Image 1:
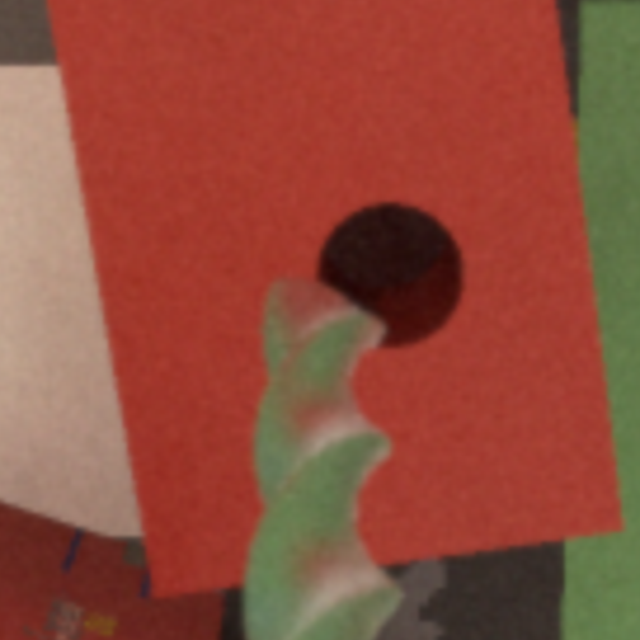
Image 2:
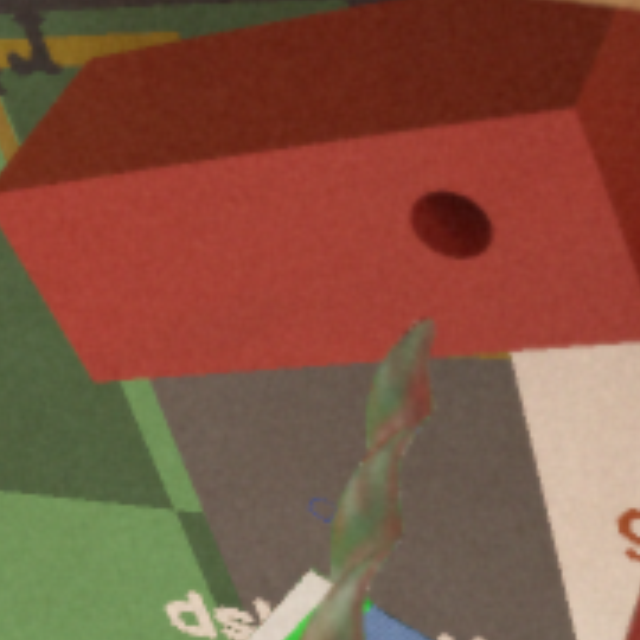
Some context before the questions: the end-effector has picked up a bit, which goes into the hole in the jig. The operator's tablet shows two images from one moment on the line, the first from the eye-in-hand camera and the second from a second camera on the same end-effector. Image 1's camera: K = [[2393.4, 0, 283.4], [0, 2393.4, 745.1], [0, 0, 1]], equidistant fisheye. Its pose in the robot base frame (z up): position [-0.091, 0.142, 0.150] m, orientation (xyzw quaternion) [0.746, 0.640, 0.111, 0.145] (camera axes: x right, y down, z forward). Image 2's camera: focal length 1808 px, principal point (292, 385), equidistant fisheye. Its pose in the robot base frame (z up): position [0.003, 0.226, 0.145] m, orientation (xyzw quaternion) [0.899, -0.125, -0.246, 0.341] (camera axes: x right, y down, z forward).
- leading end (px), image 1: (322, 313)
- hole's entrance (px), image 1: (390, 275)
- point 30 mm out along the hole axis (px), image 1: (407, 401)
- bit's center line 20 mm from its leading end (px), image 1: (322, 477)
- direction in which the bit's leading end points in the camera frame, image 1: [0.01, -0.49, 0.87]
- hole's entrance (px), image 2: (451, 225)
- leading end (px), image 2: (418, 339)
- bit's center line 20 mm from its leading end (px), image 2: (374, 505)
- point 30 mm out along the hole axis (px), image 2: (337, 459)
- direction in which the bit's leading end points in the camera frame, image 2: [0.22, -0.67, 0.71]
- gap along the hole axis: 11.6 mm
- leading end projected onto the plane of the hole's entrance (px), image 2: (457, 255)
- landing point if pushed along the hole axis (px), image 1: (323, 273)
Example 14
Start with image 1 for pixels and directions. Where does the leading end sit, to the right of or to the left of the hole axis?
left
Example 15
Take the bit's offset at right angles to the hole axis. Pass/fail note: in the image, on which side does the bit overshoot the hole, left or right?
Left
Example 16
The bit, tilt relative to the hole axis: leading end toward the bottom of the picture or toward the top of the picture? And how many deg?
up, 8.4°
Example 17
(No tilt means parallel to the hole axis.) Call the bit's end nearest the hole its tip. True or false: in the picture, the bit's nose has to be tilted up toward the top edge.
False
